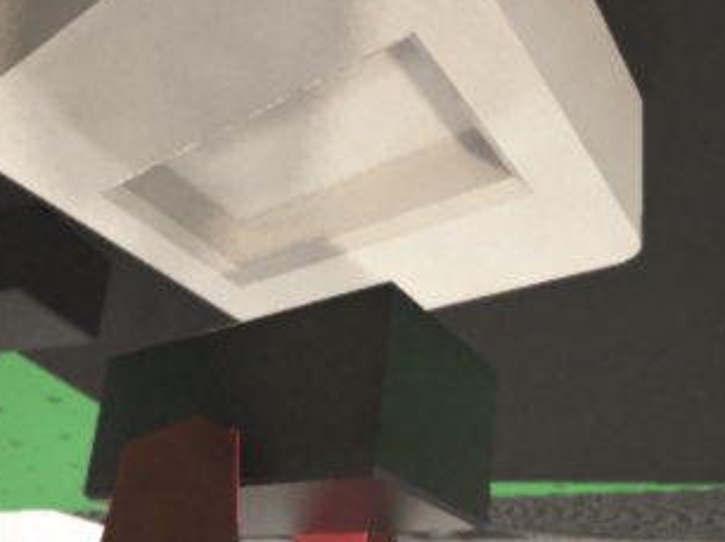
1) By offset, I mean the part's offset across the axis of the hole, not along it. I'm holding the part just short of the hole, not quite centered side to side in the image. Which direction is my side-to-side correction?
Leftward.

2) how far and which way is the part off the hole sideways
1 mm right

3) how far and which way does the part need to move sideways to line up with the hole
1 mm left
